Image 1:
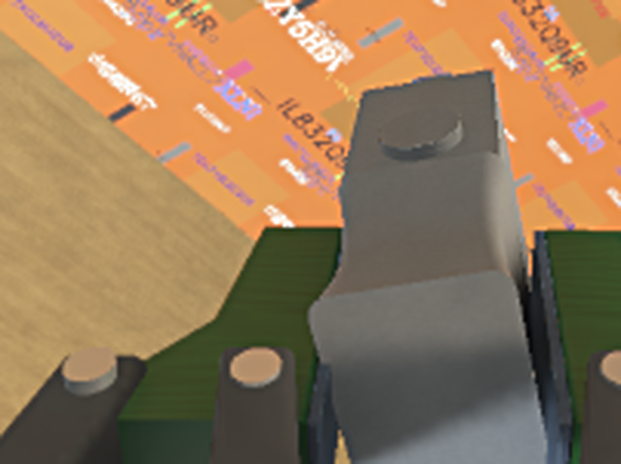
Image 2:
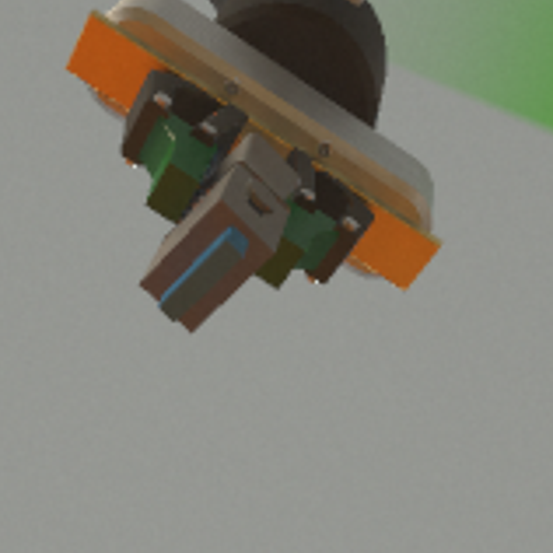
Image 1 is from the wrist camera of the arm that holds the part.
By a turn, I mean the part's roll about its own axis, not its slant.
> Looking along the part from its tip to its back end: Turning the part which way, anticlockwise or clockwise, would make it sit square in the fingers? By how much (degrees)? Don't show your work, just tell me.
12° anticlockwise
